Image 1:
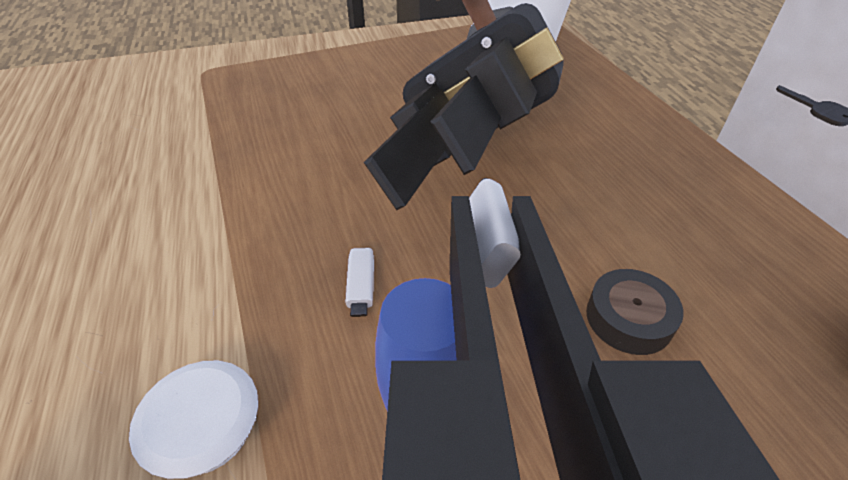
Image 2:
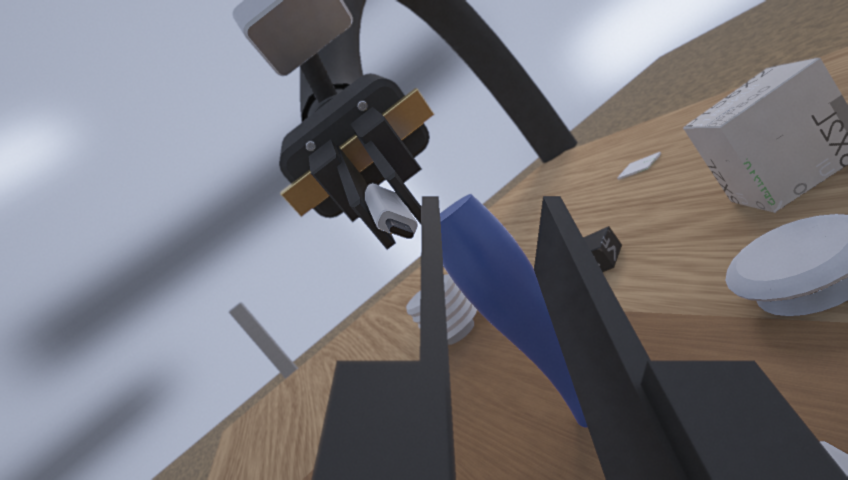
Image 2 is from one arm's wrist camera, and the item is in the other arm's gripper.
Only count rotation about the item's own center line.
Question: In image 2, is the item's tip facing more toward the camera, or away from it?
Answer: toward

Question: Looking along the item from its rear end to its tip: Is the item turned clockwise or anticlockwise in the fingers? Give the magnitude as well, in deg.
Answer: clockwise, 30°

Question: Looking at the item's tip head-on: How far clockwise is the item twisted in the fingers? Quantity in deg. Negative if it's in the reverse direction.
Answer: -30

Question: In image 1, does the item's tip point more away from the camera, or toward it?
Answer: away

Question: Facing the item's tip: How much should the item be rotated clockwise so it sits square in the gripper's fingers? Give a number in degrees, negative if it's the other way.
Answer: 30
